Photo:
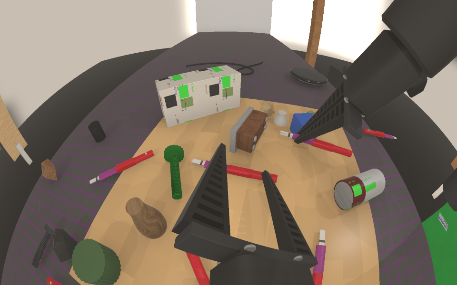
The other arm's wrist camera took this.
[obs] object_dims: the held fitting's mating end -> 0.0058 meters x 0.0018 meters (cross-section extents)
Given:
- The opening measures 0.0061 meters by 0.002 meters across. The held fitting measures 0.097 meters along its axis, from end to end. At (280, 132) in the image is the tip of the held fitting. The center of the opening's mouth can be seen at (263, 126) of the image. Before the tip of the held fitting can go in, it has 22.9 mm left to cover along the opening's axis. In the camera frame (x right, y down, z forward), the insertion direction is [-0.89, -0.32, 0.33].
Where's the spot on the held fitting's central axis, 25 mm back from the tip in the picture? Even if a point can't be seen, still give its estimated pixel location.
(299, 138)
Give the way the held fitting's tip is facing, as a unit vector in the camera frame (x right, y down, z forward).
[-0.89, -0.28, 0.35]
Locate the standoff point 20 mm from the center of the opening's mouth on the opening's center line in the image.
(278, 131)
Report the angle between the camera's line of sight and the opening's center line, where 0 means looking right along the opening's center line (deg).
80.0
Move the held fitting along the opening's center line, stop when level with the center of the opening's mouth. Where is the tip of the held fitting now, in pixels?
(263, 127)
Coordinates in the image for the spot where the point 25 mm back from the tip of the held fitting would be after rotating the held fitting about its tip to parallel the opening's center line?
(298, 138)
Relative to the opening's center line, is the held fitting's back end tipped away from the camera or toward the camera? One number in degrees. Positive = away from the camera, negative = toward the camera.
-0.8
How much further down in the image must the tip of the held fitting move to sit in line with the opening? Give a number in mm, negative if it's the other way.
-1
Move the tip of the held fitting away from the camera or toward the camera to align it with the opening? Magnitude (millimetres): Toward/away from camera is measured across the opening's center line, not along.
Can't tell exactly from this view: probably between 23 mm toward and 8 mm away. A closer look or another angle would help.
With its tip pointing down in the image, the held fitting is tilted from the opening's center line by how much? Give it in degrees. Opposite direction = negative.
+2.3
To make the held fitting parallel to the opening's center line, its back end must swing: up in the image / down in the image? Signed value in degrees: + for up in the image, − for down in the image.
-2.3
